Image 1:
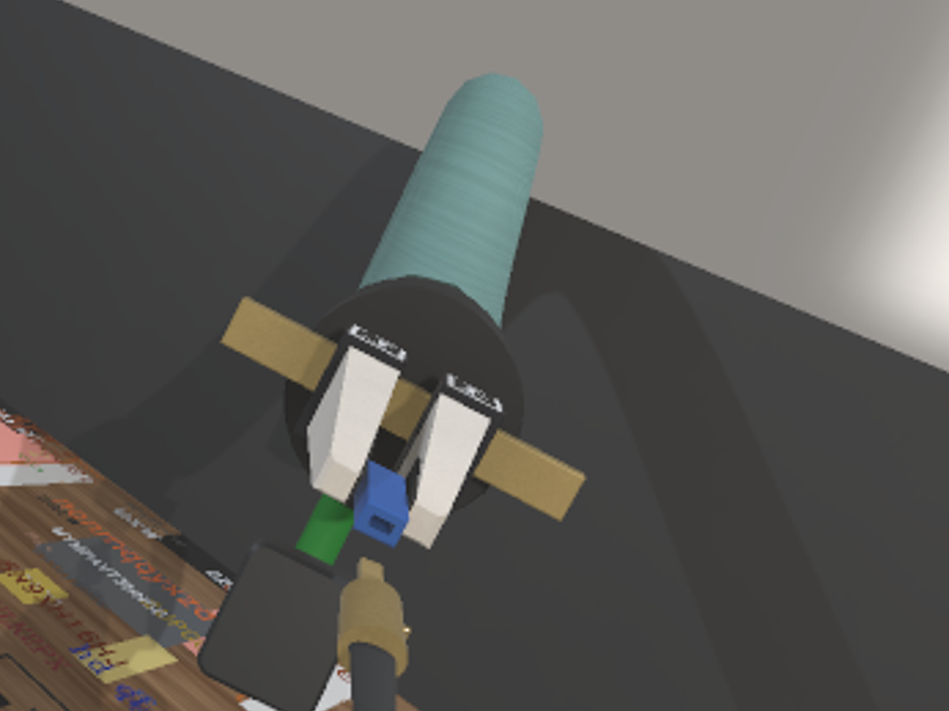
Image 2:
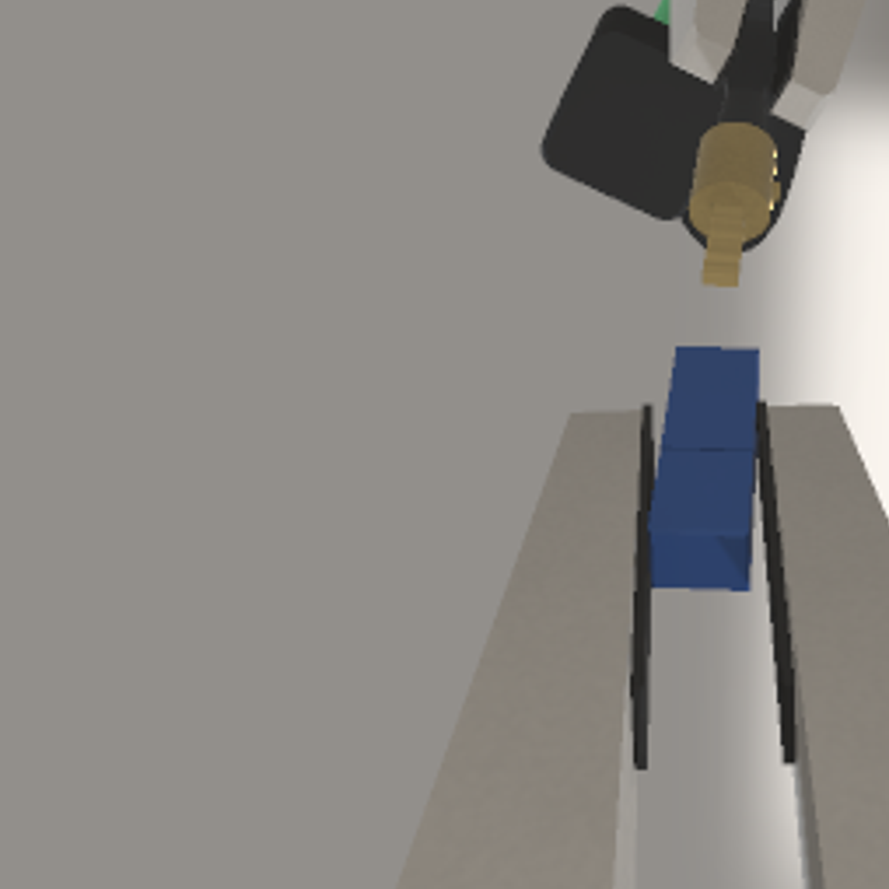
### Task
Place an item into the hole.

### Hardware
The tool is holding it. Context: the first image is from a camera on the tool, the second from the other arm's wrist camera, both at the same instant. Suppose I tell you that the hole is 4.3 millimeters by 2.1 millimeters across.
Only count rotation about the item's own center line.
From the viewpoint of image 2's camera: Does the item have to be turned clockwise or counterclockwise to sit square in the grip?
Clockwise

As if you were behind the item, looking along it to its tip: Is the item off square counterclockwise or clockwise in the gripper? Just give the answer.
Clockwise

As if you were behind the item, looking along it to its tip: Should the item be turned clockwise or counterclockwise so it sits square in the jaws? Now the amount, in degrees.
Counterclockwise, 24°

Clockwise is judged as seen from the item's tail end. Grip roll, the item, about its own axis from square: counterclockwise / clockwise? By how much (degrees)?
Clockwise, 24°

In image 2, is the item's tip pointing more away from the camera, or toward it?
Toward
